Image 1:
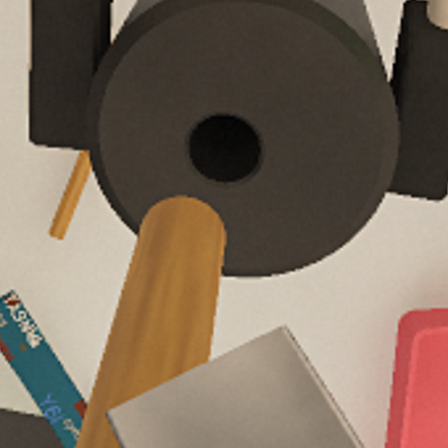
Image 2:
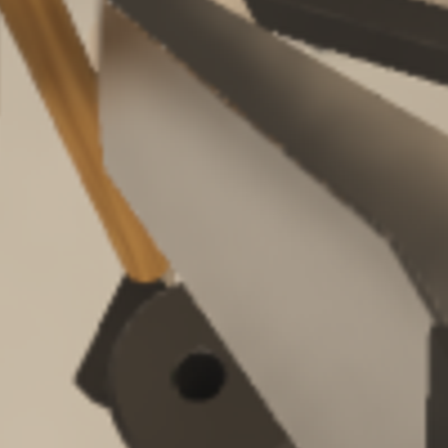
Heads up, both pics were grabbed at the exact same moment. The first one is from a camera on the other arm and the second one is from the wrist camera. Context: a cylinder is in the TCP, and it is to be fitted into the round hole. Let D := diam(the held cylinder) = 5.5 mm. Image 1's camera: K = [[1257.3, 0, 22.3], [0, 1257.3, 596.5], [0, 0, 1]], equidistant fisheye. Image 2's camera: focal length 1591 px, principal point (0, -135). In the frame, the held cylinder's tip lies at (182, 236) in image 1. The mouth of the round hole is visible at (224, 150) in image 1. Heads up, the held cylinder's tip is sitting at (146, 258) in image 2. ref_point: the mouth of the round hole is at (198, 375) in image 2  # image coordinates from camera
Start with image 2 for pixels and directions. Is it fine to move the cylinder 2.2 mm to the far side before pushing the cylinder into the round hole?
Not yet. That move goes the wrong way. Shift the cylinder 2.2 mm to the near side. Then slide it straight in.
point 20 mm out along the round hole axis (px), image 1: (210, 237)
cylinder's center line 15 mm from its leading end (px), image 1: (161, 337)
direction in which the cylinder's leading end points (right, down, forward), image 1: [0.19, -0.61, 0.77]
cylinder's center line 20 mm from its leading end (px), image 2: (101, 158)
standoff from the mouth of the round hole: 24.1 mm
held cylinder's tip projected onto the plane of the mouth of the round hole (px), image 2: (191, 358)
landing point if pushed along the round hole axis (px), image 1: (205, 130)

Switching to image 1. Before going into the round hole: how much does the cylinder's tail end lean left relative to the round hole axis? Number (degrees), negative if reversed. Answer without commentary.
0

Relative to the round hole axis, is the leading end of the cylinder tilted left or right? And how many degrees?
0°

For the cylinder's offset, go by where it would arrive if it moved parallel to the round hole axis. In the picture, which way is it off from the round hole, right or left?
left

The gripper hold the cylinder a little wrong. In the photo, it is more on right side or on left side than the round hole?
Left side
